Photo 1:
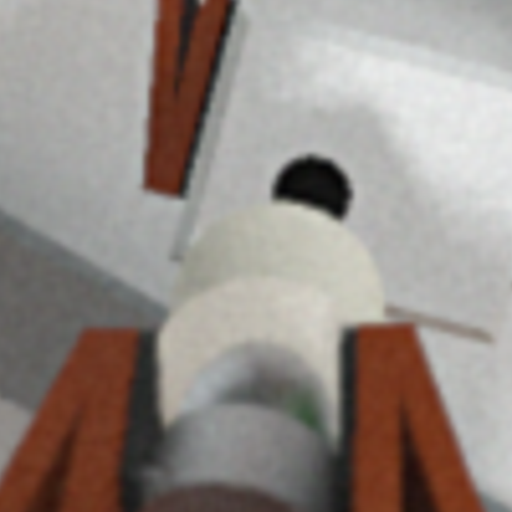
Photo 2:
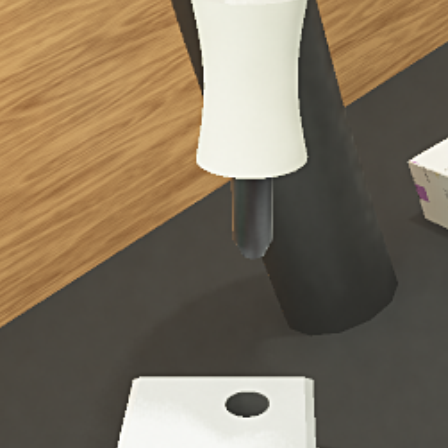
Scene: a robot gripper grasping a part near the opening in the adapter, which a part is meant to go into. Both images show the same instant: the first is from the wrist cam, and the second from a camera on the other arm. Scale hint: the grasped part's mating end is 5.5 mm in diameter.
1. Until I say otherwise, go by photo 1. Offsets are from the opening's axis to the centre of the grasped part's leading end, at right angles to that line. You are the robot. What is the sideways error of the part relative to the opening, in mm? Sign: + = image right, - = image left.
-1.2 mm
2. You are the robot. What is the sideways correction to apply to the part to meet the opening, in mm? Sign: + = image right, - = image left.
+1.2 mm
